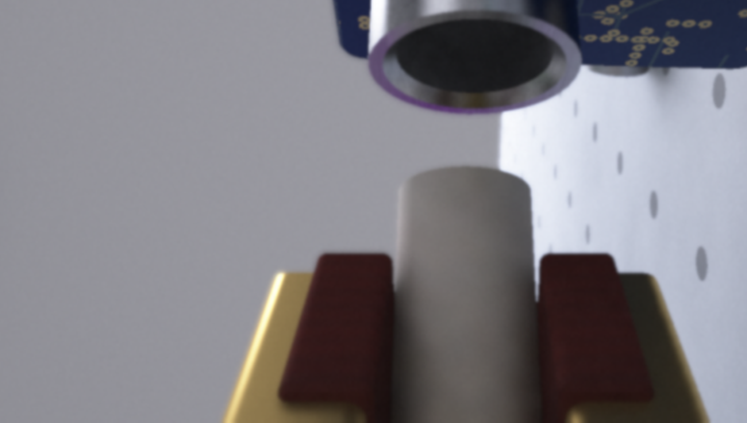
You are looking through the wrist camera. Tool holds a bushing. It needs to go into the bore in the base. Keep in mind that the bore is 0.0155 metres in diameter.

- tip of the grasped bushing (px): (465, 193)
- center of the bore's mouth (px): (474, 68)
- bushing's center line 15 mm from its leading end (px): (465, 334)
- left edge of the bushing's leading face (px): (398, 194)
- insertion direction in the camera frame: [0.00, -0.89, 0.45]
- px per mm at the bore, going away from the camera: 5.0
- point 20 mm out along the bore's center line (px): (476, 268)
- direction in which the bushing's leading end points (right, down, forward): [-0.01, -0.87, 0.49]
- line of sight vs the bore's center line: 61°
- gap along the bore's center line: 8.1 mm
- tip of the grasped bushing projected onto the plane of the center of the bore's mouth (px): (464, 125)
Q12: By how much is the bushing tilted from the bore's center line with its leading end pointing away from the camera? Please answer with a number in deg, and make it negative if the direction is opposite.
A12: 3
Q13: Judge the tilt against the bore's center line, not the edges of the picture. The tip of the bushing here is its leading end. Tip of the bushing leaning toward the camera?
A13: No
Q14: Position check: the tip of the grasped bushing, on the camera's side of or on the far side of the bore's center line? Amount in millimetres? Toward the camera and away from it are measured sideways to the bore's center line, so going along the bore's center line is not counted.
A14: 13.3 mm to the far side
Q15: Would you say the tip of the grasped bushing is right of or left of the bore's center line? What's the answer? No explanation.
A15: left
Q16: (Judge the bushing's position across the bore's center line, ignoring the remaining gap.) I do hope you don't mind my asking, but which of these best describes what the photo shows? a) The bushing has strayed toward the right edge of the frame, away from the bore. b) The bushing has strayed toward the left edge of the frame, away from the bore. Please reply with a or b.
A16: b
